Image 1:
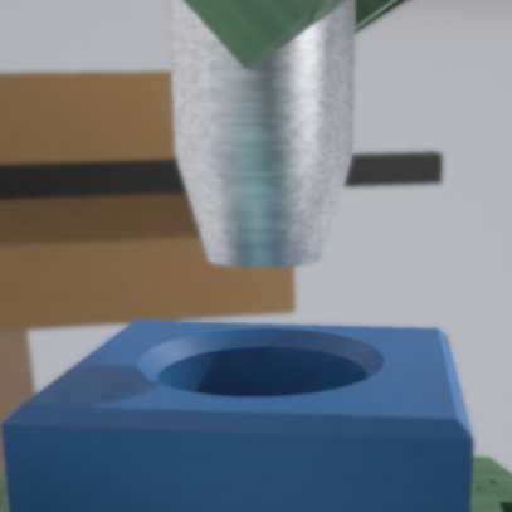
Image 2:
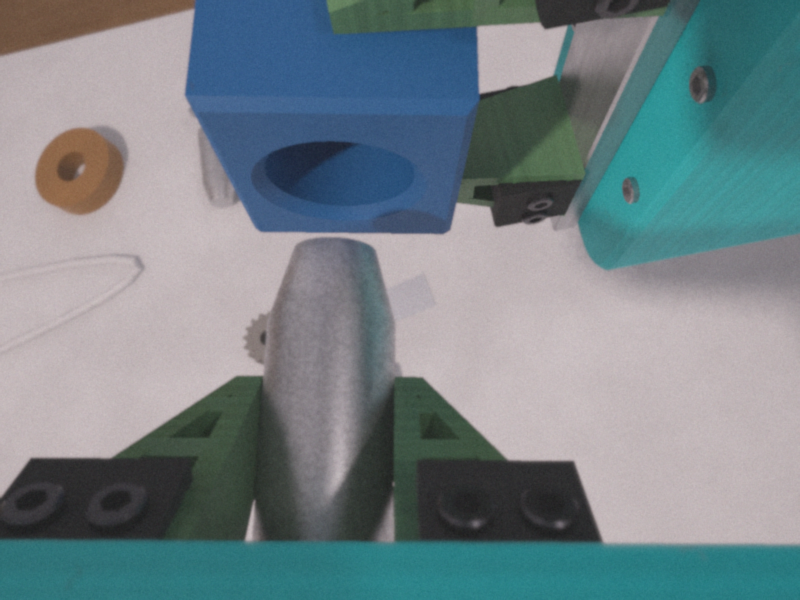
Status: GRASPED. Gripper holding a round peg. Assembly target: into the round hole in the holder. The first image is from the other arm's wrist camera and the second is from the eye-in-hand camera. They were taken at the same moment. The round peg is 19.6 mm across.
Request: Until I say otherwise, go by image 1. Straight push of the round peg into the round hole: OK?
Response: Yes. It's lined up and straight, so guide it straight in.
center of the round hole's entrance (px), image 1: (262, 357)
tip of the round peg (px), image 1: (265, 258)
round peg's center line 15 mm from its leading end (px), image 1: (264, 122)
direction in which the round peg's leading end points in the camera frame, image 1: [-0.01, 0.97, 0.25]
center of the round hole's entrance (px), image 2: (339, 185)
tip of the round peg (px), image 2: (335, 252)
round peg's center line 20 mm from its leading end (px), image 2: (329, 377)
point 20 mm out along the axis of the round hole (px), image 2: (335, 302)
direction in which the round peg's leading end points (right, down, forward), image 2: [0.01, -0.96, 0.28]
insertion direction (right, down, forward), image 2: [0.01, -0.96, 0.28]
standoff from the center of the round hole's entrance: 12 mm
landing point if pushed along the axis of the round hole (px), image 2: (337, 184)
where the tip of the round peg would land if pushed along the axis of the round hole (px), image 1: (267, 357)
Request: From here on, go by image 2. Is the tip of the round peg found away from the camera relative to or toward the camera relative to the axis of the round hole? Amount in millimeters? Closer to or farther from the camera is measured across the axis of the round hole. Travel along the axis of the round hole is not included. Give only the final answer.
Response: 0 mm
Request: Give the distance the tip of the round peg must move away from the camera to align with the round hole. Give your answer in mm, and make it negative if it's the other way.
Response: 0
